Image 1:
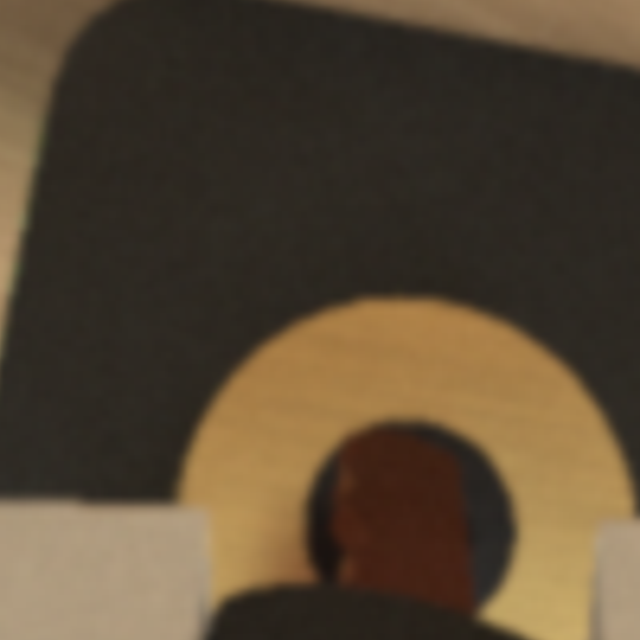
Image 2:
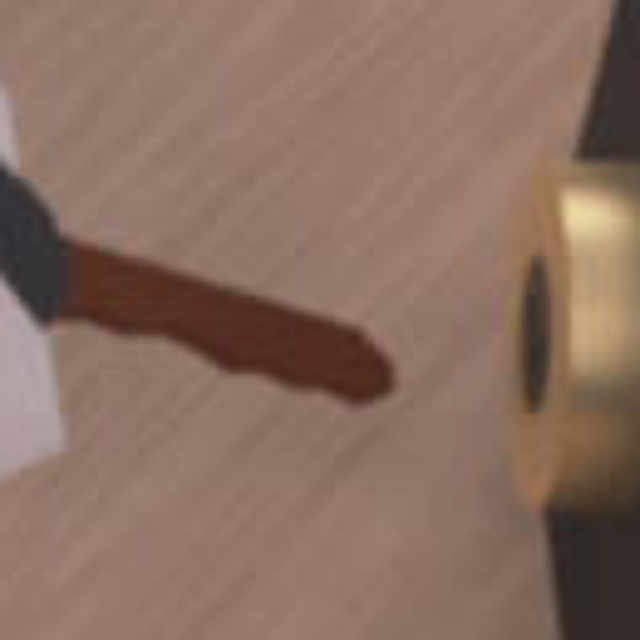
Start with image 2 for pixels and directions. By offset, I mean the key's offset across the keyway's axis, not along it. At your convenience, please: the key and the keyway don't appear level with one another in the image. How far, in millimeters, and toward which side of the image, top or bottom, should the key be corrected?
Toward the top, 4.2 mm
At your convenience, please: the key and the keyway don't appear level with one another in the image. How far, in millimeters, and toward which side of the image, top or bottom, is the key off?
Toward the bottom, 4.2 mm
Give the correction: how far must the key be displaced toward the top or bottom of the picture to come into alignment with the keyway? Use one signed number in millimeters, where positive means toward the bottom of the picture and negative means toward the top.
-4.2 mm
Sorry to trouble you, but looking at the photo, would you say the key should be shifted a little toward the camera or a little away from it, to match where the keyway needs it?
away
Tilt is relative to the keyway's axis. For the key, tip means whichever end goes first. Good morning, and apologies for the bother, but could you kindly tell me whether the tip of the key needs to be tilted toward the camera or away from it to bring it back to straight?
Toward
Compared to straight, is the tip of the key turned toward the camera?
No
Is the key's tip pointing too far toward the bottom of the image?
Yes
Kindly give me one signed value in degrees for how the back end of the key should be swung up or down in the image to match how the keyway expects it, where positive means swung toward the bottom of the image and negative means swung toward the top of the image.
+14°
